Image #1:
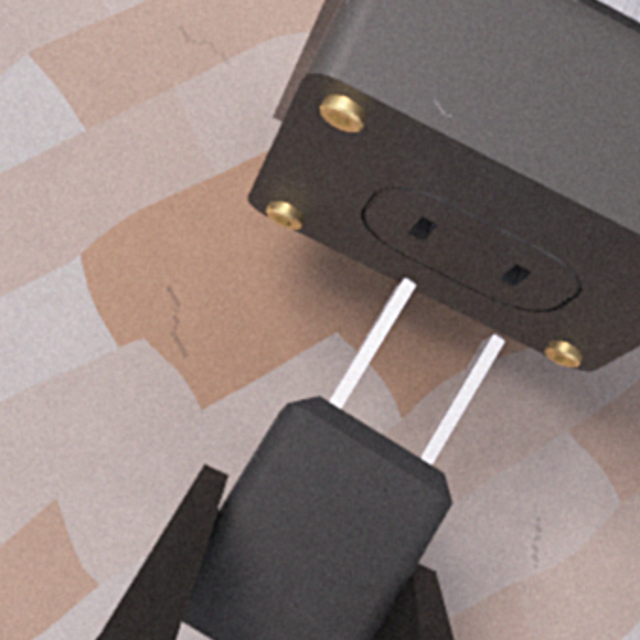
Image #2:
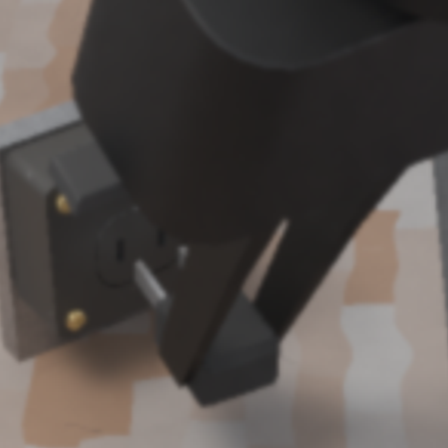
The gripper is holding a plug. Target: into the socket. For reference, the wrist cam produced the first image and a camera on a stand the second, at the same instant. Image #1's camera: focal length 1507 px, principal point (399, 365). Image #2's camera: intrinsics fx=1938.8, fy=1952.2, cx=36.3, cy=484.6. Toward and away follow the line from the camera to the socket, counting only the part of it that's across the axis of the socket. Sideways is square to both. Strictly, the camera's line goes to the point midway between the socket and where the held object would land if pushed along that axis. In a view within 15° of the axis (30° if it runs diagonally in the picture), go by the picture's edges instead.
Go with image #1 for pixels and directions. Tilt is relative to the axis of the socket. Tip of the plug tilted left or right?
Right
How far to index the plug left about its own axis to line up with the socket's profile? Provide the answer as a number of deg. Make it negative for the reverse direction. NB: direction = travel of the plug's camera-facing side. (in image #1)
-1
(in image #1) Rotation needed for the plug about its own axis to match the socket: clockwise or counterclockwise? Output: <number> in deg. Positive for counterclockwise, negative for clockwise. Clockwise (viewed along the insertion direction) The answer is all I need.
-1
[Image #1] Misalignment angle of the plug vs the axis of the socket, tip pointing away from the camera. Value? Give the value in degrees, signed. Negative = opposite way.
-6
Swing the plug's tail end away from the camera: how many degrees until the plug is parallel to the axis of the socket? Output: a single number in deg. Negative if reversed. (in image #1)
-6
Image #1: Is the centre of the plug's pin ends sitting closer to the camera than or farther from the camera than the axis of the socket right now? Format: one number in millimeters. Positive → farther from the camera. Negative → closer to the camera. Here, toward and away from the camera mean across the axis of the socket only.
3.3
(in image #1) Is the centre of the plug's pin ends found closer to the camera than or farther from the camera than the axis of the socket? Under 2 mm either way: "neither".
Farther
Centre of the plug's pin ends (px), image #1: (451, 311)
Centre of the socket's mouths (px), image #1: (469, 252)
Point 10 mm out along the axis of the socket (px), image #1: (438, 324)
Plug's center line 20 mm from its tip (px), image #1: (367, 450)
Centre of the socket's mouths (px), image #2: (141, 242)
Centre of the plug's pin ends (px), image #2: (159, 262)
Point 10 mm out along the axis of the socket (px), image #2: (161, 260)
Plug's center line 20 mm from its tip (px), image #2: (193, 309)
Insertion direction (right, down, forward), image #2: [-0.48, -0.54, 0.69]
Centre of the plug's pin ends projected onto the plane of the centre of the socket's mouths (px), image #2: (146, 250)
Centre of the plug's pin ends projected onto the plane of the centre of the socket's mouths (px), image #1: (471, 264)
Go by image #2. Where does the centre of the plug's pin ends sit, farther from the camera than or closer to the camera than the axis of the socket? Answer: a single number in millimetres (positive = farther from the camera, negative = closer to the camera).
3.3
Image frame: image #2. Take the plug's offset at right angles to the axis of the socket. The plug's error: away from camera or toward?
Away from the camera.
